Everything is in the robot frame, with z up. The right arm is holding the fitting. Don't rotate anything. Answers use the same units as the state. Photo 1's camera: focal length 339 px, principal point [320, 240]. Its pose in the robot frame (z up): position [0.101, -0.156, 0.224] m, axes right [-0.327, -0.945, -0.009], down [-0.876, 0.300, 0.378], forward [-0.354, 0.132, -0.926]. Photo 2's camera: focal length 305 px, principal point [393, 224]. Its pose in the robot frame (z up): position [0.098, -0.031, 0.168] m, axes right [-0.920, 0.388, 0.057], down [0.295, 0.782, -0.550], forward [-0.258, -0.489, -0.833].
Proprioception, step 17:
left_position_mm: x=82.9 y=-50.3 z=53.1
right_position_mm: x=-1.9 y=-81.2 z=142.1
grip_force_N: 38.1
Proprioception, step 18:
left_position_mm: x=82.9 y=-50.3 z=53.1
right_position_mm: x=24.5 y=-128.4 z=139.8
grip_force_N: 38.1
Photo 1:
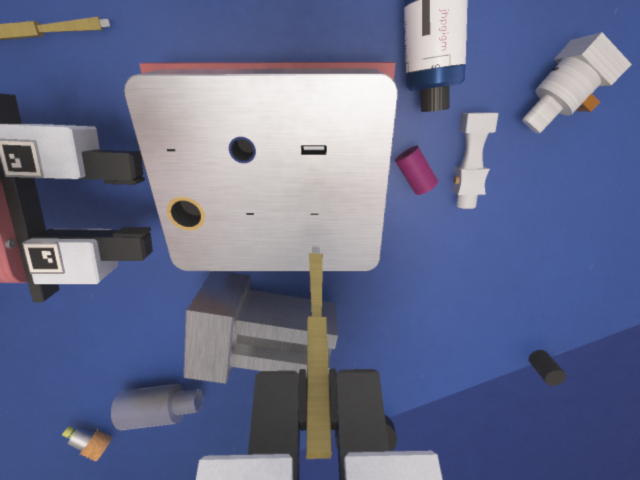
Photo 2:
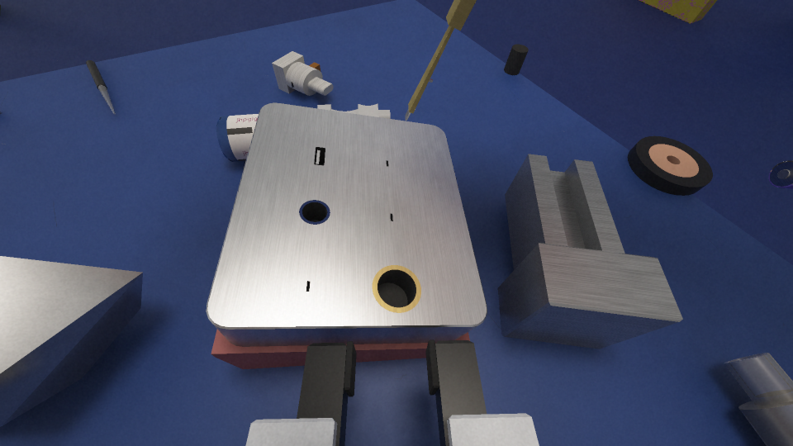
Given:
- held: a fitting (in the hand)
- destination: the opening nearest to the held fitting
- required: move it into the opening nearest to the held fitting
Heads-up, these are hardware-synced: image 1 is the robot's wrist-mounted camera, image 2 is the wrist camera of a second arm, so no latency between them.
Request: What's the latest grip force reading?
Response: 38.1 N

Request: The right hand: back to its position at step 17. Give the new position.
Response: x=-1.9 y=-81.2 z=142.1

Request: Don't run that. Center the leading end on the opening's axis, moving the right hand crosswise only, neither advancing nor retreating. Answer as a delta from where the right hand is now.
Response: x=3.0 y=0.1 z=0.5
